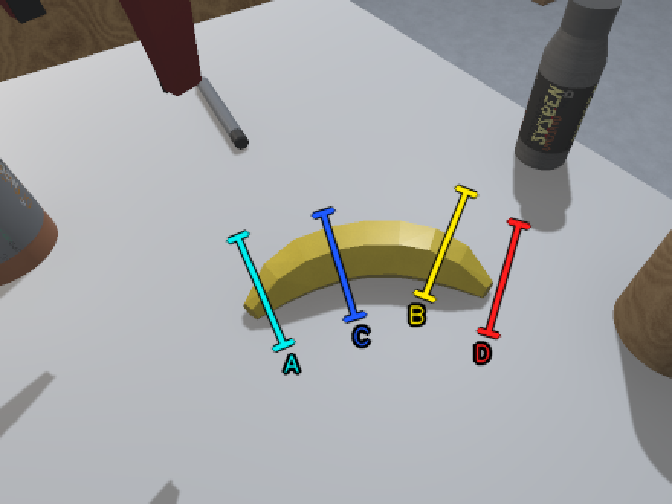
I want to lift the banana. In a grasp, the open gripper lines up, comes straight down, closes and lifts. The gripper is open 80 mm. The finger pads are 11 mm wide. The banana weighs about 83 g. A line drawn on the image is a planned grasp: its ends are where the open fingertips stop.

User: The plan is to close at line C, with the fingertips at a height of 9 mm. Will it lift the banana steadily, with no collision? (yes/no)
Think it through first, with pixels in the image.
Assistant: Open fingertips: [323, 213] and [354, 316]
Way in: clear.
The fingers overlap it by 22 mm from their tips.
Width at the pads: 35 mm
Once gripped, the pads press on it head-on.
Weight: about 83 g
Center of mass: [367, 260], 19 mm horizontally from the middle of where it's gripped
The pads can hold that.
Answer: yes
